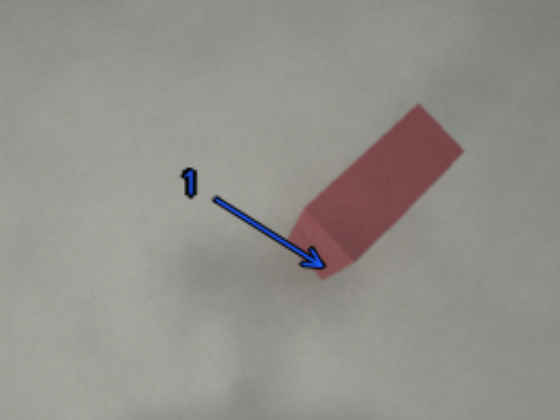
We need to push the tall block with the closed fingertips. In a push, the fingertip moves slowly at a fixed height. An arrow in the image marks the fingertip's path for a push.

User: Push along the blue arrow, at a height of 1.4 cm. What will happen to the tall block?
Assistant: It slides, and turns counterclockwise by about 30° (seen from above).

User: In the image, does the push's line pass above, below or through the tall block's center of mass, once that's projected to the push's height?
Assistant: Below it

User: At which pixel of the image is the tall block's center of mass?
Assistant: (366, 200)

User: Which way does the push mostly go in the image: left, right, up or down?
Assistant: right

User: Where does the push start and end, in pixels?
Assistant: From (216, 199) to (321, 265)
